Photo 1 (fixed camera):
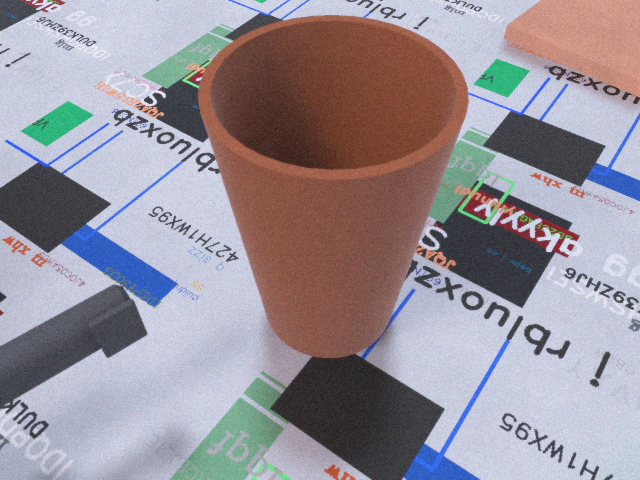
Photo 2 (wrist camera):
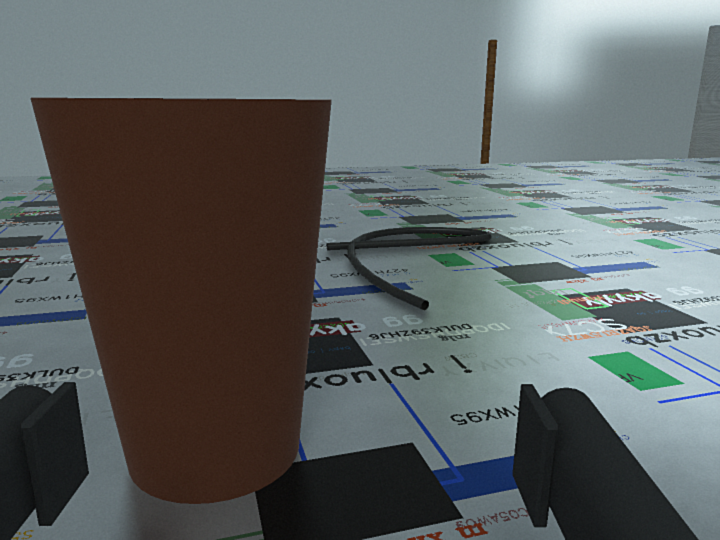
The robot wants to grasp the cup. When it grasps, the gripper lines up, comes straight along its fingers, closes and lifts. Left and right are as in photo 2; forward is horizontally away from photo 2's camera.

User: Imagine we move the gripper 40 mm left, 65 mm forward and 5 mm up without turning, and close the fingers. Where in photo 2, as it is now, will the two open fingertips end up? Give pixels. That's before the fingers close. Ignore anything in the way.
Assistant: (47, 287) and (320, 288)

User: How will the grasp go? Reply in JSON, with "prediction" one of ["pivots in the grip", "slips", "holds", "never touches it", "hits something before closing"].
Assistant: {"prediction": "holds"}

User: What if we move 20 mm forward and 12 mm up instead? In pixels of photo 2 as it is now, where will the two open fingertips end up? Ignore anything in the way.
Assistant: (120, 325) and (495, 327)
